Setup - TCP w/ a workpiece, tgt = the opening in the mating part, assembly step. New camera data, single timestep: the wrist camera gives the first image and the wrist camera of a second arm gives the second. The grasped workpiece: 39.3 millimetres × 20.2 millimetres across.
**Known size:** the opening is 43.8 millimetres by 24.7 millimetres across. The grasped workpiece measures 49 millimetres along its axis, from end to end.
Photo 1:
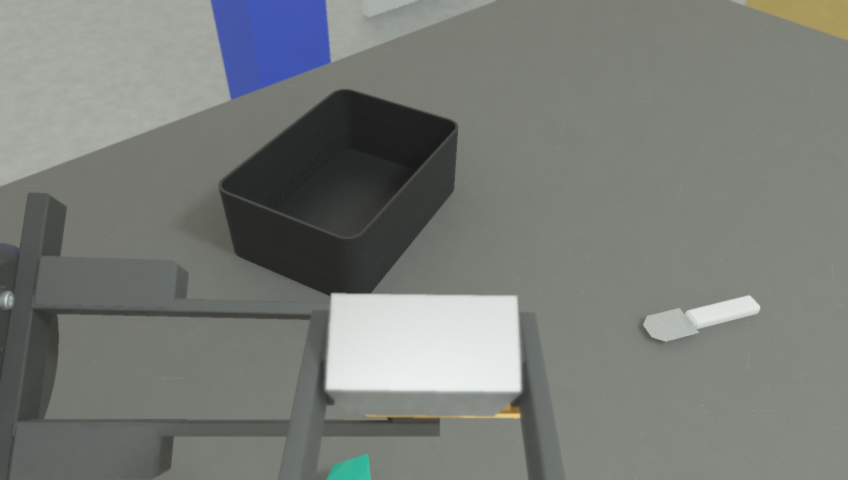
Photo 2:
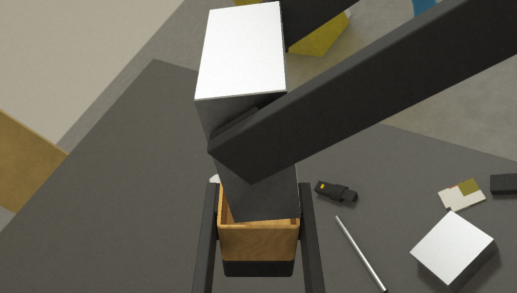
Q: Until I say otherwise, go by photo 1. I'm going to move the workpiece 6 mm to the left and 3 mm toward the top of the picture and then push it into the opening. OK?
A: No. That move goes the wrong way. Swing the workpiece's tail end 8° toward the bottom of the picture, pivoting on its leading end. Shift the workpiece 6 mm to the right and 3 mm toward the top of the picture. Then guide it straight in.
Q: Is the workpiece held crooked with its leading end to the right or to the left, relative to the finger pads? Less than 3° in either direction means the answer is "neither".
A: neither
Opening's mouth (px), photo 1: [443, 369]
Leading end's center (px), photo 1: [422, 378]
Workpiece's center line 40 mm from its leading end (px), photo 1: [423, 350]
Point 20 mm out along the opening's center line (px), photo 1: [445, 367]
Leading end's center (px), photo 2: [266, 170]
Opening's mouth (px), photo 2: [258, 172]
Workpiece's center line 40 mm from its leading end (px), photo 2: [248, 74]
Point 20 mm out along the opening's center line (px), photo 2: [258, 132]
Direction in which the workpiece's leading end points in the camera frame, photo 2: [0.14, 0.68, 0.72]
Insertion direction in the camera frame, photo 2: [0.00, 0.68, 0.73]
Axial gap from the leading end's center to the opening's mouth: 8 mm
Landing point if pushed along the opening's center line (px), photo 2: [266, 185]
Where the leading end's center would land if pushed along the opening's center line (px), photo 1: [422, 378]
